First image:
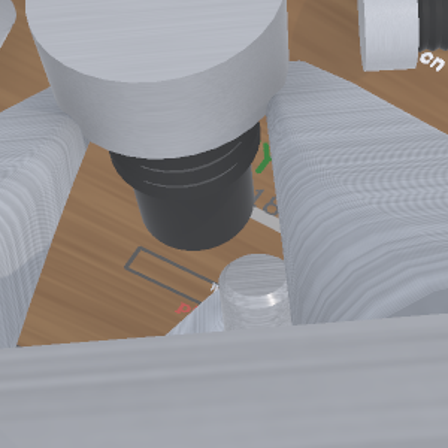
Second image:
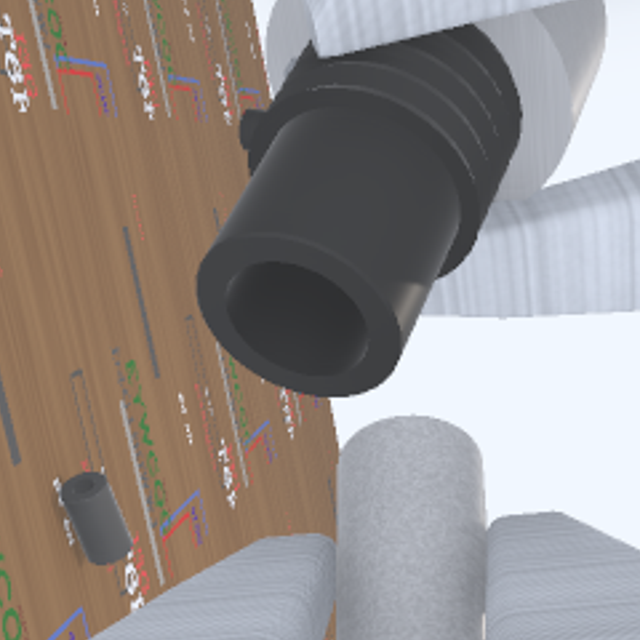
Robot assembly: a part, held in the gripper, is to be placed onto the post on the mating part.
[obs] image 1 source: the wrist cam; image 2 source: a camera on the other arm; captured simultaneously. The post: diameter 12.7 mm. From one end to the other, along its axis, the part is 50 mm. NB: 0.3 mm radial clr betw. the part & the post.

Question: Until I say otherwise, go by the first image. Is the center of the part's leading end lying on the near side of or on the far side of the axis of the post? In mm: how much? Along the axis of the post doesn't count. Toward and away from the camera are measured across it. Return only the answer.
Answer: 9 mm to the far side
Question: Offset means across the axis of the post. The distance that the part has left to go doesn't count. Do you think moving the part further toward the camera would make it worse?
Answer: No
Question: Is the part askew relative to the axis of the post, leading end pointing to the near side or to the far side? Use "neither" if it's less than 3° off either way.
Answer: Far side
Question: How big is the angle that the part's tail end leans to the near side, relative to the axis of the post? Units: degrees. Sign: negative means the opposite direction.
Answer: 19
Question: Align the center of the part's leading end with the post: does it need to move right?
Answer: Yes
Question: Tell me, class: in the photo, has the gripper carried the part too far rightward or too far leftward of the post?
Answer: It has carried it too far leftward.
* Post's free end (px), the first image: (256, 274)
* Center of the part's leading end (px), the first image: (197, 201)
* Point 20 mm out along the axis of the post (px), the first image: (246, 176)
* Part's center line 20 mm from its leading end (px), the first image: (183, 128)
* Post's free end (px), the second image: (410, 456)
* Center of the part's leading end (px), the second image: (296, 321)
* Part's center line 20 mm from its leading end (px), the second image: (369, 181)
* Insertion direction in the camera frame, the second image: [0.05, 0.76, -0.65]
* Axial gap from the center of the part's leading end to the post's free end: 9 mm
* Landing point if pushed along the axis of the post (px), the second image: (293, 394)
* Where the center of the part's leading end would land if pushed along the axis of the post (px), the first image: (202, 243)
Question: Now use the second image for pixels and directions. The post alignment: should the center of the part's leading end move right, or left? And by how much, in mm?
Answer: 10 mm right
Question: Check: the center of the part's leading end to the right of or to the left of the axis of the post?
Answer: Left
